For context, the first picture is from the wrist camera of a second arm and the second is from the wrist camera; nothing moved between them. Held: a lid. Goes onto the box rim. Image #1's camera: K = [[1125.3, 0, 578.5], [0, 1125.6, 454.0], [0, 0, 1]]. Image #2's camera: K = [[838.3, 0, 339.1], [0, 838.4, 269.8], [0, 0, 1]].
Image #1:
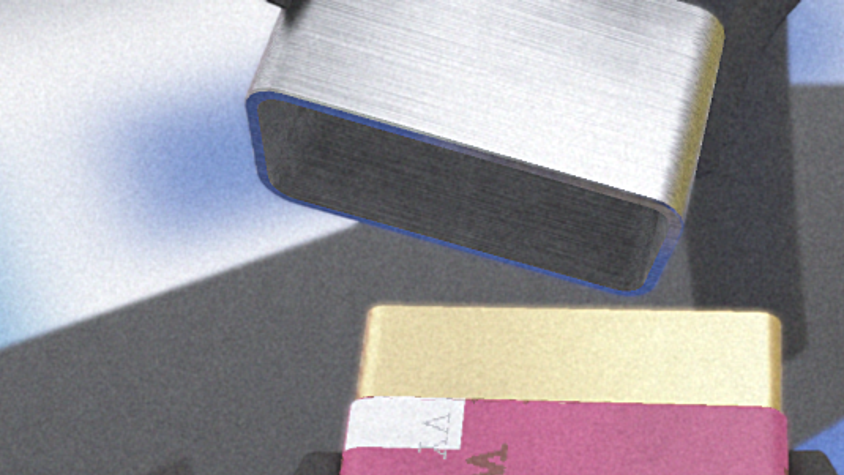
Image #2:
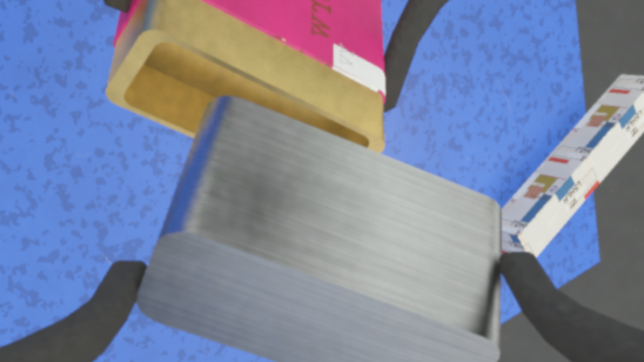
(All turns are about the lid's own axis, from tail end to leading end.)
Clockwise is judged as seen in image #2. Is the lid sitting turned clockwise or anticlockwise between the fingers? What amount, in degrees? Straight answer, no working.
clockwise, 22°
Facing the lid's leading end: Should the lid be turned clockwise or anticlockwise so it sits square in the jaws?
clockwise
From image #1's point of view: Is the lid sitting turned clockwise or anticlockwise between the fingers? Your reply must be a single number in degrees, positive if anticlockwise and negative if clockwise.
22
